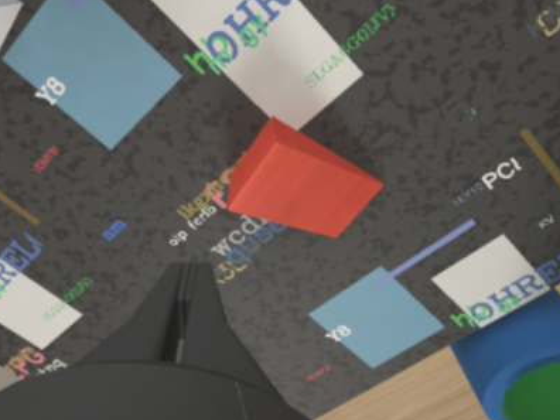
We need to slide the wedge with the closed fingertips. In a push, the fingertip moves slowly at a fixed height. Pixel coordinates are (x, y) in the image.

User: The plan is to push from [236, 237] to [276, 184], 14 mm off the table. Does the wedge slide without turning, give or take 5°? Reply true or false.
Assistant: false
